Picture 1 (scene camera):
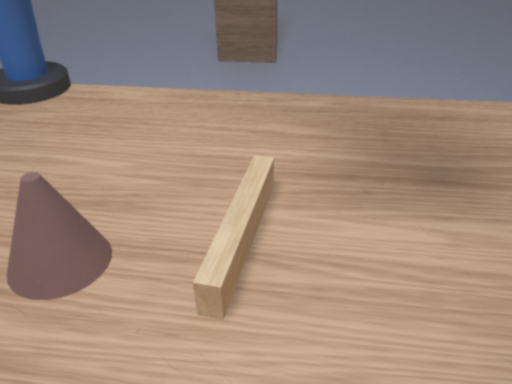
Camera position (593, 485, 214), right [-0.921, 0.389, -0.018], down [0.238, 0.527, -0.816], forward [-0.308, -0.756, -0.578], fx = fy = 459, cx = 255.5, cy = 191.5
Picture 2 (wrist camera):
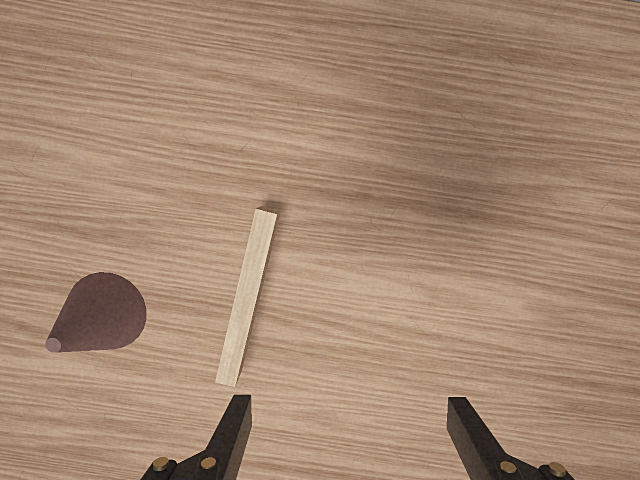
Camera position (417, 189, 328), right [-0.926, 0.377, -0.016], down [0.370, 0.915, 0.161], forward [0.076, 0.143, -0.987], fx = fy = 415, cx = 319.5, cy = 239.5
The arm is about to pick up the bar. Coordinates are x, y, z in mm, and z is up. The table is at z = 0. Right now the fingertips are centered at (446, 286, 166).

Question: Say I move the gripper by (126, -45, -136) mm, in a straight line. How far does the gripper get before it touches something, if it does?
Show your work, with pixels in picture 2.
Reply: Path of the gripper's tip: (349, 412) to (162, 314)
Height above the table: 166 mm to 30 mm
After 181 mm, a finger hits the cone at (103, 326).
Answer: About 181 mm
